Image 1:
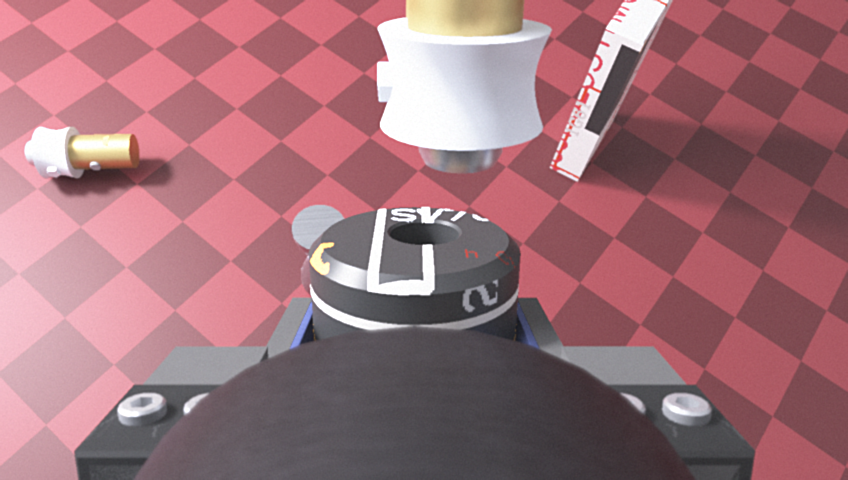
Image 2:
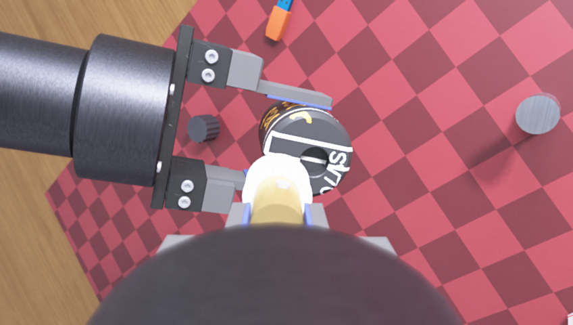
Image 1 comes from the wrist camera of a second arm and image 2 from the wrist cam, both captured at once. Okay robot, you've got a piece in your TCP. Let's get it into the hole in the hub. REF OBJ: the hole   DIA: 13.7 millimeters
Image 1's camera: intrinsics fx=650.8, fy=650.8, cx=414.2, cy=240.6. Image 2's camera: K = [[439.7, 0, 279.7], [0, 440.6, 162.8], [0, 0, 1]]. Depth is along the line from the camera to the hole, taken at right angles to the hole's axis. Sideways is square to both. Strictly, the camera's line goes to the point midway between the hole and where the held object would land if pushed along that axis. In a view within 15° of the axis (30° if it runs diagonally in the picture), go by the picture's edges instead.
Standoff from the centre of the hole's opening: 19.0 mm
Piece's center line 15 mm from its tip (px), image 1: x=463, y=66
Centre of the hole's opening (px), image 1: x=424, y=231

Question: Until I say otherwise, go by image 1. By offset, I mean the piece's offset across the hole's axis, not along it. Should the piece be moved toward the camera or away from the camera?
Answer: away from the camera

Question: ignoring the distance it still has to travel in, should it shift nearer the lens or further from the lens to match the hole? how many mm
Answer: further from the lens, 17.7 mm
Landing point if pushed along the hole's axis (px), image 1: x=457, y=267
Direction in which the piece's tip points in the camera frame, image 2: [0.00, -0.27, 0.96]
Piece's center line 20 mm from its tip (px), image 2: x=277, y=196
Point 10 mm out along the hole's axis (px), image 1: x=424, y=182
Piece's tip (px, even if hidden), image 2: x=277, y=179
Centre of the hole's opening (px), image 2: x=314, y=162
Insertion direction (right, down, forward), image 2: [-0.10, -0.29, 0.95]

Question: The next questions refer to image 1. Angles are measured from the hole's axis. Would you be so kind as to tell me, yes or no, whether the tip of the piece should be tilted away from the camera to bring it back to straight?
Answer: No
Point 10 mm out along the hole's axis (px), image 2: x=318, y=169
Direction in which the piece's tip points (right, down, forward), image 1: [0.00, 0.89, 0.46]
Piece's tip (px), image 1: x=460, y=160
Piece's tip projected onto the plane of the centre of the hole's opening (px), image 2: x=273, y=166

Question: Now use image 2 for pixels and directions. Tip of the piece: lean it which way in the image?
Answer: Left

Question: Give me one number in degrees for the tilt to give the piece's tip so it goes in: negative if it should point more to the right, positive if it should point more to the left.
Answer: +5°

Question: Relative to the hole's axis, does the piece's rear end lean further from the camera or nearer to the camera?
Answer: Nearer

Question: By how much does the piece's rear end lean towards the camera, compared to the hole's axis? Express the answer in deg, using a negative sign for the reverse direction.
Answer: 3
